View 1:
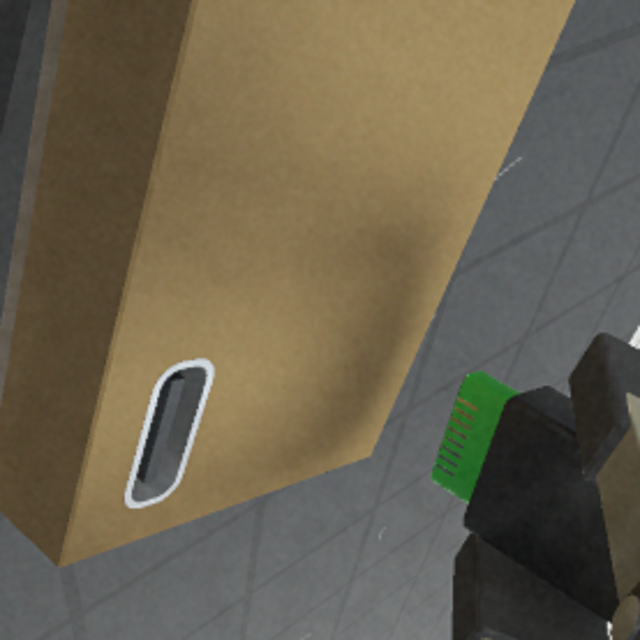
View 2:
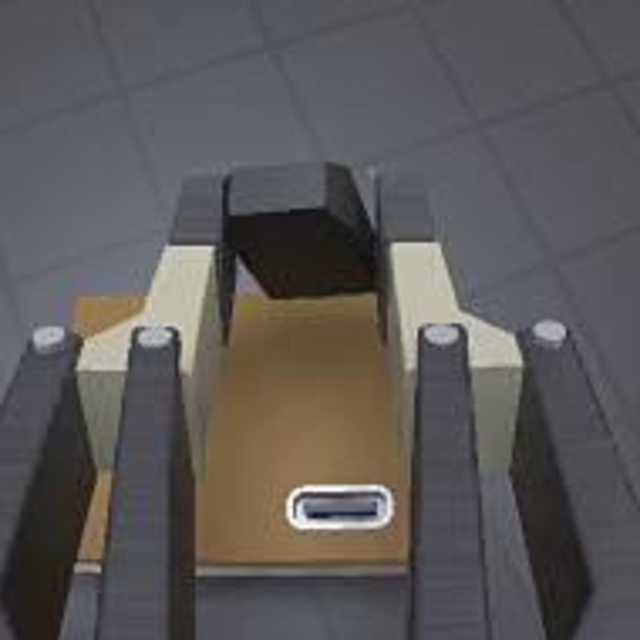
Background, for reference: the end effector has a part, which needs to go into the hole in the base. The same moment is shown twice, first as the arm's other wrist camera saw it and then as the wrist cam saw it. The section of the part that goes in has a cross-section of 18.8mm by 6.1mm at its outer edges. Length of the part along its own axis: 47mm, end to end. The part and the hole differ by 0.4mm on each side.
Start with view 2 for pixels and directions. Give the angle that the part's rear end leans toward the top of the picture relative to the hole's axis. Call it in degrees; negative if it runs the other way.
-2
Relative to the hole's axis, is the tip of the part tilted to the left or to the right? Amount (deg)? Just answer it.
right, 8°
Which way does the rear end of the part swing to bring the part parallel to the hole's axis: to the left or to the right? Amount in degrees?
right, 8°
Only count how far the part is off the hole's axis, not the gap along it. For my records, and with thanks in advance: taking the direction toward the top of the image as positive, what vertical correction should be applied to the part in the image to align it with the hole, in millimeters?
-44.1 mm
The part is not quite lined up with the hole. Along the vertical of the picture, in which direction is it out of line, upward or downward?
Upward
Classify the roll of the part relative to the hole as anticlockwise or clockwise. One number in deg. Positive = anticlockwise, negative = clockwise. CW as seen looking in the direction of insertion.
0
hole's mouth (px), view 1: (168, 436)
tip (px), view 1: (456, 426)
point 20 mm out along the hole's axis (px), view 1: (286, 541)
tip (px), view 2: (331, 284)
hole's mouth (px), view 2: (339, 507)
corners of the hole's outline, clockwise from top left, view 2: (292, 492), (387, 489), (388, 522), (292, 524)
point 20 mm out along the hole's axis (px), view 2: (335, 491)
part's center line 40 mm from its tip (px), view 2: (287, 205)
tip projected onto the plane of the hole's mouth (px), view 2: (334, 307)
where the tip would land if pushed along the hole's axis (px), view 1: (393, 376)
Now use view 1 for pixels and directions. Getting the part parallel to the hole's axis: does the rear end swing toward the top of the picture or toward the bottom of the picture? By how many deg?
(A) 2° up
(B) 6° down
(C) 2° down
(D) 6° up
B
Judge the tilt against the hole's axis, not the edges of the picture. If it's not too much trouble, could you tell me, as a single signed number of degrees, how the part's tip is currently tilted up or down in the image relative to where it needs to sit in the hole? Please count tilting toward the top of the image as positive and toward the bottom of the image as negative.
-6°
